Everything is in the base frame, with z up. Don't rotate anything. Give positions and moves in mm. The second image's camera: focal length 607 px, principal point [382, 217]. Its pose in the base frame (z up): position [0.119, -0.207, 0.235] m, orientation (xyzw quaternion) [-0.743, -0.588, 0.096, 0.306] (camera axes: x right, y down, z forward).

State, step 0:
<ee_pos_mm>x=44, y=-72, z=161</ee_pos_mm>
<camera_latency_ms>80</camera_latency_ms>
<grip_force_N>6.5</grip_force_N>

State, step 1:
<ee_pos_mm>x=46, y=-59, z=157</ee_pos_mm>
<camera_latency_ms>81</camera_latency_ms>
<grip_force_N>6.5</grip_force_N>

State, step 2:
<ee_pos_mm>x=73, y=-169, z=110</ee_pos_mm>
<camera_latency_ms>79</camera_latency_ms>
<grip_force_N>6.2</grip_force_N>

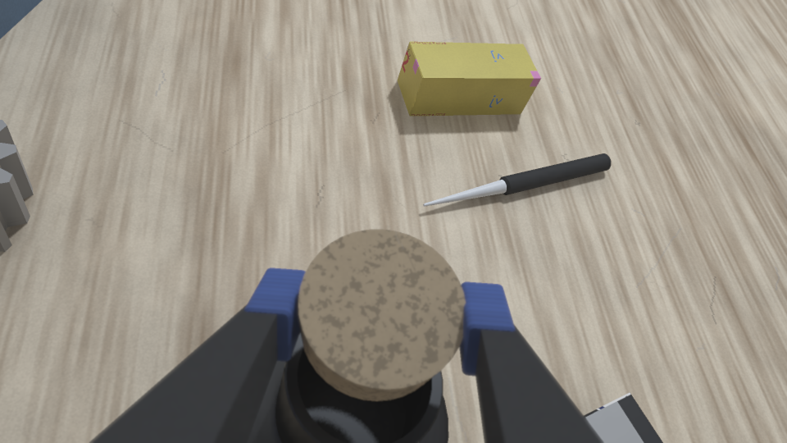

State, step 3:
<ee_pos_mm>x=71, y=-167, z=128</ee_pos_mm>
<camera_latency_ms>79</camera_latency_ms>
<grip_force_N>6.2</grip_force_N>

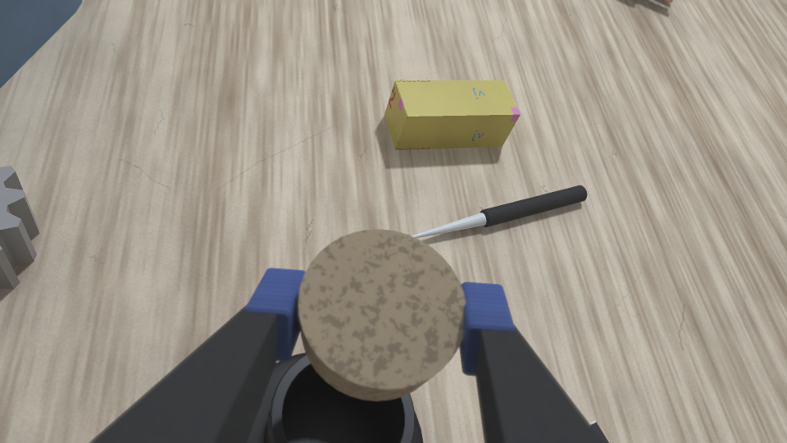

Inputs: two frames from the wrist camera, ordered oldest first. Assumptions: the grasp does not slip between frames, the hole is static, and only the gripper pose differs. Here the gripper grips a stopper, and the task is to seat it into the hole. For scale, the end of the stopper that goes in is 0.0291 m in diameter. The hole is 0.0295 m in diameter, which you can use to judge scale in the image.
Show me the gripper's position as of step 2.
x=73, y=-169, z=110
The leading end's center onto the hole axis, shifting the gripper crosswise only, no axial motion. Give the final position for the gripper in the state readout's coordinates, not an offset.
x=78, y=-170, z=128
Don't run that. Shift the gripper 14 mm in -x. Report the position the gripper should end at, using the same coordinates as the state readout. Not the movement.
x=57, y=-167, z=128
